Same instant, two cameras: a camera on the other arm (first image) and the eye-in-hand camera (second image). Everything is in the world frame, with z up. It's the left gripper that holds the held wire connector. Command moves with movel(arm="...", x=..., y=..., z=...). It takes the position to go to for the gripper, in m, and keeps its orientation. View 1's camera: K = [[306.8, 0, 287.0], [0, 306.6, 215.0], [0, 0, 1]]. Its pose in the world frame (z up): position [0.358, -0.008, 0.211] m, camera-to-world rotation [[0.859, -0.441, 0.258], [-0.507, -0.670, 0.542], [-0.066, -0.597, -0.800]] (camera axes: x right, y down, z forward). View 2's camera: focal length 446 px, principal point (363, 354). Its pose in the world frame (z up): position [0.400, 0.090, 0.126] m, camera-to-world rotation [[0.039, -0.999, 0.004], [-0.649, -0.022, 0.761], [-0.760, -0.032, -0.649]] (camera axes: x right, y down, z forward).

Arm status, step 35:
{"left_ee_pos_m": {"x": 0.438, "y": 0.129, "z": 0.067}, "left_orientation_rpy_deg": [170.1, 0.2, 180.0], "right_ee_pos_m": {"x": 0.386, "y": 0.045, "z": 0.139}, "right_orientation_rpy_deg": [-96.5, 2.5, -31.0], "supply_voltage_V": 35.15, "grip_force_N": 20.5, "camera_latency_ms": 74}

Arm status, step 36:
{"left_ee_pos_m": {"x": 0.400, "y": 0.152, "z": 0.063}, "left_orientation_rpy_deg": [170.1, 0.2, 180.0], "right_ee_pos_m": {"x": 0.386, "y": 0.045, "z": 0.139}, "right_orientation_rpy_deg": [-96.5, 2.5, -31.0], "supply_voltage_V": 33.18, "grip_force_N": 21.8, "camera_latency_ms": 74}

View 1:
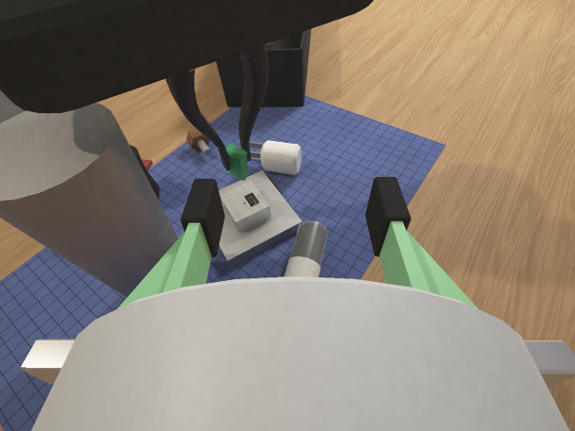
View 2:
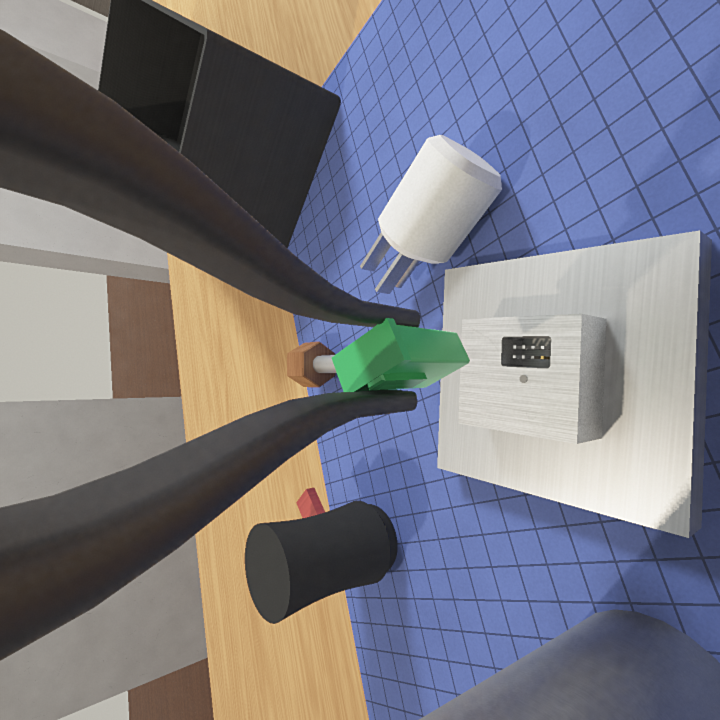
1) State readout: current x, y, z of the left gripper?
{"x": 0.400, "y": 0.152, "z": 0.063}
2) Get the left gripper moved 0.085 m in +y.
movel(arm="left", x=0.400, y=0.237, z=0.063)
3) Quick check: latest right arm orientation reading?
[-96.5, 2.5, -31.0]
